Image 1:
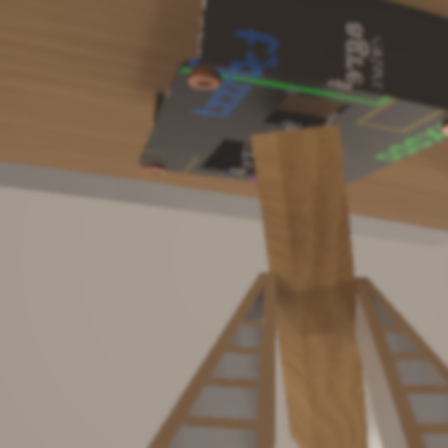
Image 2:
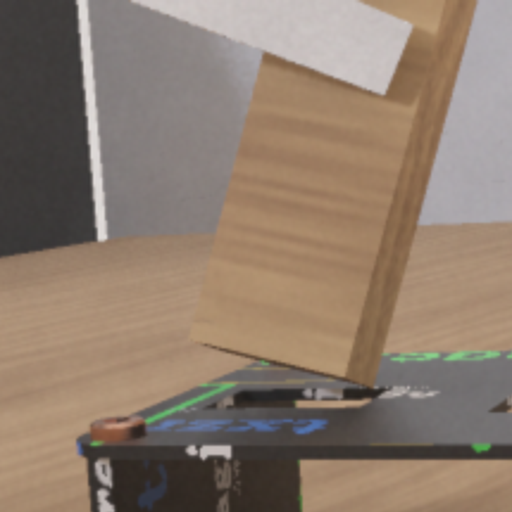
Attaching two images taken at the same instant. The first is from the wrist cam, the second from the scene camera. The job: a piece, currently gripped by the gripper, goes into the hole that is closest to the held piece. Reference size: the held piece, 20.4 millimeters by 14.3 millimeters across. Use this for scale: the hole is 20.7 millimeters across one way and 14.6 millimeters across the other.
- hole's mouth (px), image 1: (304, 114)
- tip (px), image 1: (292, 130)
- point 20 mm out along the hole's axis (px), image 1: (301, 196)
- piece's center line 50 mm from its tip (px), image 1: (316, 336)
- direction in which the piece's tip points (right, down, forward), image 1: [-0.13, -0.97, -0.21]
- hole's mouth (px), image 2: (298, 397)
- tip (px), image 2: (282, 364)
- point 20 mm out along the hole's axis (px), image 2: (288, 239)
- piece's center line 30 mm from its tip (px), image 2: (344, 128)
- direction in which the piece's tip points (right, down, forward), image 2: [-0.25, 0.96, 0.10]
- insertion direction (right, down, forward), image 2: [0.08, 0.97, 0.23]
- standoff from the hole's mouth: 4.8 mm
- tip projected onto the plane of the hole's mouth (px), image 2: (284, 402)
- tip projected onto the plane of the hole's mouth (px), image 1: (293, 110)

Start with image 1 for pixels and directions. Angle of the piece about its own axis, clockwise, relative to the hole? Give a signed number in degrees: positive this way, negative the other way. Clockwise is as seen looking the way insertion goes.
-2.2

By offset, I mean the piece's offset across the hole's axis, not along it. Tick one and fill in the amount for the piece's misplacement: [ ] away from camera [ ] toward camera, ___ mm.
Toward camera, 1.8 mm

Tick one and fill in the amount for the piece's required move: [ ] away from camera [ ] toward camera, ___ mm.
Away from camera, 1.8 mm

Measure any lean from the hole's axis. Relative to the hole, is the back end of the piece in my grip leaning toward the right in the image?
Yes

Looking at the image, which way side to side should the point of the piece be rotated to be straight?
Right

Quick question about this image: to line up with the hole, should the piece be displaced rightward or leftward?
It should be displaced rightward.

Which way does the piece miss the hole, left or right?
left

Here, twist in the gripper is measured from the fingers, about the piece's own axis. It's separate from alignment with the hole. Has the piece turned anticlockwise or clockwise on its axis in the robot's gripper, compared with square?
clockwise

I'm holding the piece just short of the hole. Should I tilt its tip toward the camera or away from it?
Away from the camera.

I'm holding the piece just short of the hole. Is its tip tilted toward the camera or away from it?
Toward the camera.
